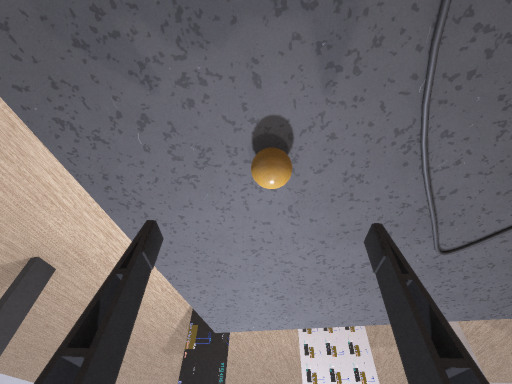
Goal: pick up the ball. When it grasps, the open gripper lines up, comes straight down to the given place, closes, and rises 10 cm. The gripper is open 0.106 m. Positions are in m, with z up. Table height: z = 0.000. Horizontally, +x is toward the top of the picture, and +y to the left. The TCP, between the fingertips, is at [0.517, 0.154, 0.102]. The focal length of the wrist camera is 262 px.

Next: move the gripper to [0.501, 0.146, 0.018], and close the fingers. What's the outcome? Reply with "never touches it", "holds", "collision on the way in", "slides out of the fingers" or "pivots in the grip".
holds

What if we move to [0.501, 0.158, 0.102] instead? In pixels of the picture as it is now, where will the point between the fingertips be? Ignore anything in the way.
[254, 248]

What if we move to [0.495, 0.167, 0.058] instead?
[243, 197]

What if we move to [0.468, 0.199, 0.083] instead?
[196, 250]

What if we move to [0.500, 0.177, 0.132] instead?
[211, 302]

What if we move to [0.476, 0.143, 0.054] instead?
[276, 213]

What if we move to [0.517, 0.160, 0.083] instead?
[251, 203]

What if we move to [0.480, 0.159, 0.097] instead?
[252, 260]

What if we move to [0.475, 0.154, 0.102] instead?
[261, 272]
